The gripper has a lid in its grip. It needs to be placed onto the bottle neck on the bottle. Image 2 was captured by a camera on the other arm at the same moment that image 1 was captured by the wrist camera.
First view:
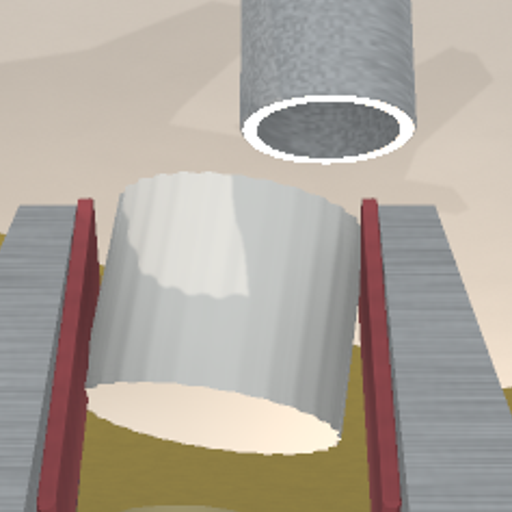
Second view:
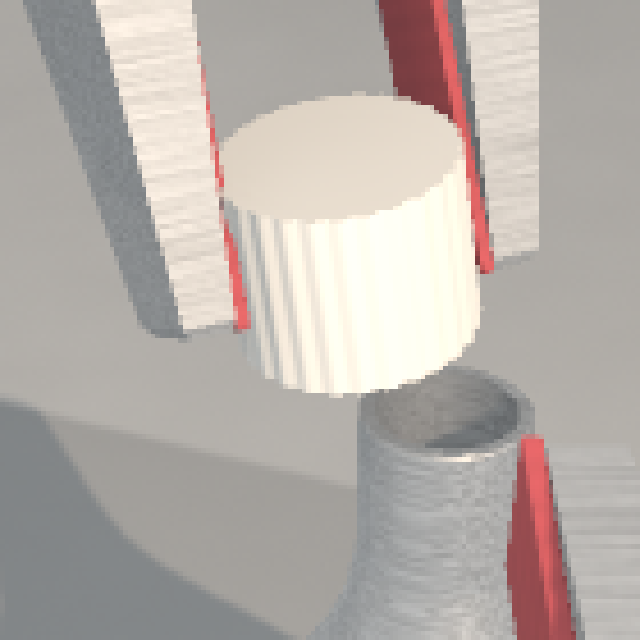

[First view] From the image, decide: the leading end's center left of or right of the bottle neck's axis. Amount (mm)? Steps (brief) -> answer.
Leading end at [242, 220], bottle neck at [328, 130]
Gap along the axis ≈ 8.6 mm
Pushed straight on, it lands at [243, 119]
Its miss has a component of 85.0 px left
Scale that way ≈ 12.3 px/mm
Offset = 85.0 / 12.3 = 6.9 mm
=> 6.9 mm left
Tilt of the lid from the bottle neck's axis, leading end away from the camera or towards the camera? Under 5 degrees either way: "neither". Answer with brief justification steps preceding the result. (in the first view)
Leading end at [242, 220]
10 mm back along its center line: [221, 346]
If it were straight, that would be at [241, 347]
The difference has a component of 0.1 px away from the camera
At about 3.73 px/mm, that's 0.1 / 3.73 = 0.0 mm
Its tail end leans asin(0.0 / 10) = 0° that way
=> neither
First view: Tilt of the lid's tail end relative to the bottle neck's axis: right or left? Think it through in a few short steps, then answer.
Leading end at [242, 220]
10 mm back along its center line: [221, 346]
If it were straight, that would be at [241, 347]
The difference has a component of 19.7 px left
At about 13.33 px/mm, that's 19.7 / 13.33 = 1.5 mm
Its tail end leans asin(1.5 / 10) = 9° that way, so its leading end points right
=> Left
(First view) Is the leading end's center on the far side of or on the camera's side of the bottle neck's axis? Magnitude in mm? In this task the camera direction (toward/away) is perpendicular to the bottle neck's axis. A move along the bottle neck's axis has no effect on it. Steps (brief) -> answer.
The first view: leading end at [242, 220], bottle neck at [328, 130]
The second view: leading end at [359, 322], bottle neck at [446, 409]
Let g be the gap along the axis, d the offset away from the first view's camera, and s the offset to the right in the first view
s ≈ -6.9 mm
In the first view it looks 6.8 mm out along the axis: 0.92 g + 0.4 d + 0.01 s = 6.8
In the second view it looks 6.6 mm out along the axis: 0.85 g - 0.45 d + 0.27 s = 6.6
Solving: g = 8.6 mm, d = -2.6 mm
=> 2.6 mm to the camera's side
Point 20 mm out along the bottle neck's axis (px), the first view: [332, 374]
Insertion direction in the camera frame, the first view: [-0.01, -0.88, 0.47]
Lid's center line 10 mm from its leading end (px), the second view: [344, 216]
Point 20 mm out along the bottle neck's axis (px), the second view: [454, 190]
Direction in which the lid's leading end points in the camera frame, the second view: [0.14, 0.87, 0.48]
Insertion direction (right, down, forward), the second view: [0.00, 0.90, 0.43]
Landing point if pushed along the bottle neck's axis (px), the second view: [357, 414]
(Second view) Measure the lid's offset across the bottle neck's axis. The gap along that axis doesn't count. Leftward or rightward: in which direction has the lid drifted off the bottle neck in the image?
Leftward
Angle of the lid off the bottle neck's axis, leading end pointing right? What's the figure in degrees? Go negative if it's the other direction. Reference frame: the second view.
+7
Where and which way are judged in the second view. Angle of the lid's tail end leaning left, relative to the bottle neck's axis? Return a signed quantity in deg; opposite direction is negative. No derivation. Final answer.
+7
